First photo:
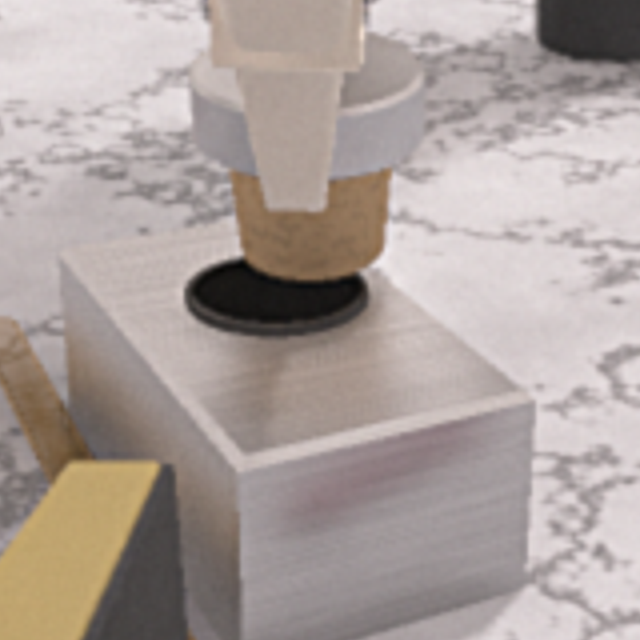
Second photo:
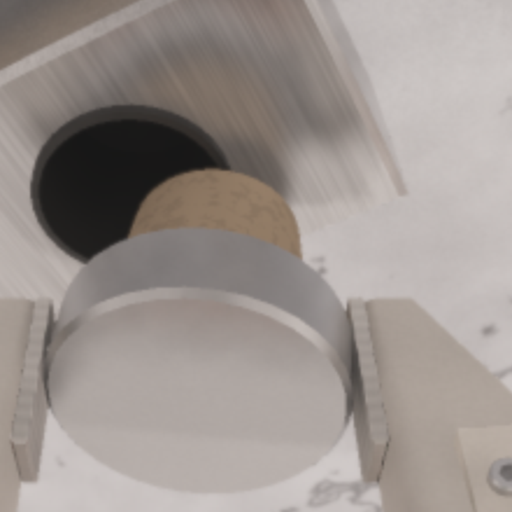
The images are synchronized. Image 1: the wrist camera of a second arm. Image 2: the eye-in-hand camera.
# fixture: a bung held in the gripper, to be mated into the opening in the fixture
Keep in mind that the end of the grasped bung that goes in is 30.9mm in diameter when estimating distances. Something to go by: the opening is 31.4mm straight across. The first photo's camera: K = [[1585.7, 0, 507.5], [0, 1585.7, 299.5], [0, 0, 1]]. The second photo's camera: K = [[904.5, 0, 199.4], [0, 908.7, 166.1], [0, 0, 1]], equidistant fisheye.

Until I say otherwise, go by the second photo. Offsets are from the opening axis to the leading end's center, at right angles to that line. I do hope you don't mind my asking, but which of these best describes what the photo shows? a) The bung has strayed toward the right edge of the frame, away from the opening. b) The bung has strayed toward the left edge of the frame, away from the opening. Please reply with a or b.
a
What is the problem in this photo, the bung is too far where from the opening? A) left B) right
B
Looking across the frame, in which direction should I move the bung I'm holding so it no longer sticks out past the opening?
To the left.
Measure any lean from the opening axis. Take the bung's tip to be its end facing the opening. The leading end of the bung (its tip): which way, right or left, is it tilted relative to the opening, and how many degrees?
Right, 6°
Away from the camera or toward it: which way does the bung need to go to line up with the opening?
toward
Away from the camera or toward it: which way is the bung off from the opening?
away
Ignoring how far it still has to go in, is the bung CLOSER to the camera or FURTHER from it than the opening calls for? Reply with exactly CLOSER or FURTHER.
FURTHER
